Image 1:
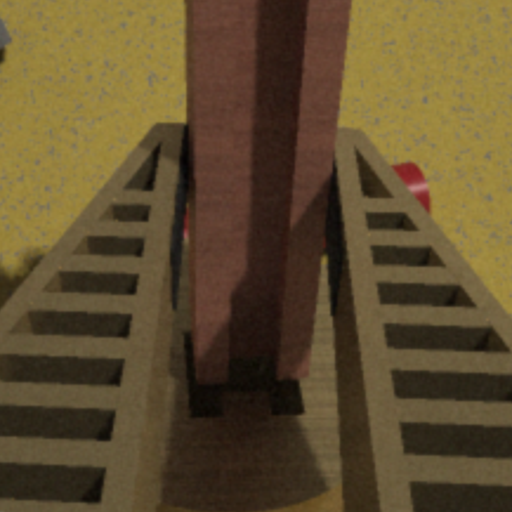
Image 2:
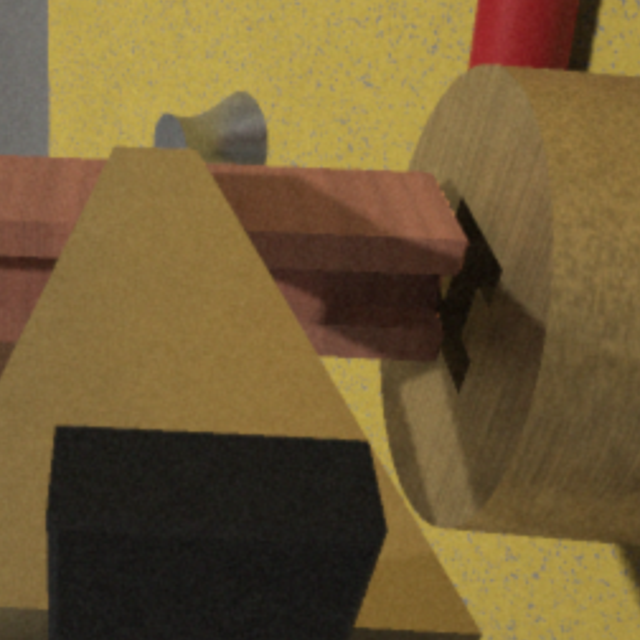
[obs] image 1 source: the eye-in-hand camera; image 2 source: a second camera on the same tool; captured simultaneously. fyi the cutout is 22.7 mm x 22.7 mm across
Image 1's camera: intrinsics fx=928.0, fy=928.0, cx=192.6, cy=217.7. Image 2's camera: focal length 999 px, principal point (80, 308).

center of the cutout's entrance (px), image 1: (241, 371)
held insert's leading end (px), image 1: (246, 340)
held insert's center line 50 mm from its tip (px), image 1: (254, 146)
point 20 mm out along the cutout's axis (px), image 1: (249, 302)
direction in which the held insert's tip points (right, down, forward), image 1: [0.01, 0.75, 0.66]
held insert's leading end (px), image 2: (436, 265)
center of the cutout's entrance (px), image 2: (460, 293)
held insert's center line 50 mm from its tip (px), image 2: (124, 251)
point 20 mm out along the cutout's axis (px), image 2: (332, 282)
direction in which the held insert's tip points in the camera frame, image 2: [1.00, 0.05, -0.04]
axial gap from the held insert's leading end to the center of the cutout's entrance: 2.7 mm
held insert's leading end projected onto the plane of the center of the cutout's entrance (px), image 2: (453, 267)
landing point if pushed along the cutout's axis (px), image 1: (245, 349)
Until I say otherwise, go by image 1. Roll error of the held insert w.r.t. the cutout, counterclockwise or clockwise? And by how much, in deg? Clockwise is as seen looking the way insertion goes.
0 degrees
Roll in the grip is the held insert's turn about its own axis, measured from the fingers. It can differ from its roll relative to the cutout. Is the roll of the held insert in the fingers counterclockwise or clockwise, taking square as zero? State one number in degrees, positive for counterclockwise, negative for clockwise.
7
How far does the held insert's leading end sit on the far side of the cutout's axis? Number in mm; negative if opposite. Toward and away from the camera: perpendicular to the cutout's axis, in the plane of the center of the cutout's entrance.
5.9
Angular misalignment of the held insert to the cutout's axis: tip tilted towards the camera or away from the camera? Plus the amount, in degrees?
away, 1 degree
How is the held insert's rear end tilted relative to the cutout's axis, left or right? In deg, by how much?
left, 2 degrees
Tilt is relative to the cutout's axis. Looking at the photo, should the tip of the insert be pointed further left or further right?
It should be pointed further left.
